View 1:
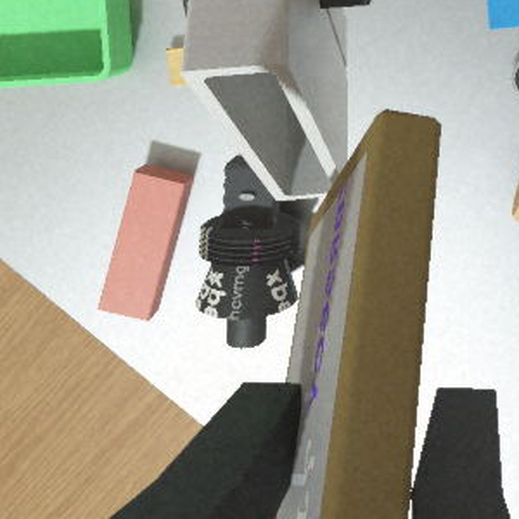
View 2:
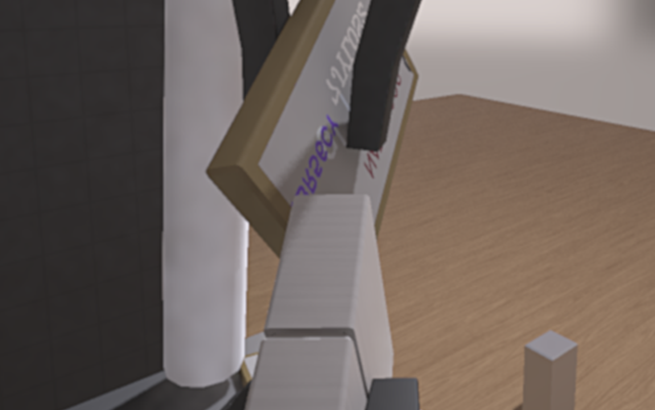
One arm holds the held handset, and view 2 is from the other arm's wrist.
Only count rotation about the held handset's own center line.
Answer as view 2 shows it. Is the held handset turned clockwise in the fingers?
no

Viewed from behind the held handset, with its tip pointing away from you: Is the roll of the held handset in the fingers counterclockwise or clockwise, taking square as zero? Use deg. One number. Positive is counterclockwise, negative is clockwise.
-22

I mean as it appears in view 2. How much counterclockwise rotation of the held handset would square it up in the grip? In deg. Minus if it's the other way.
-22
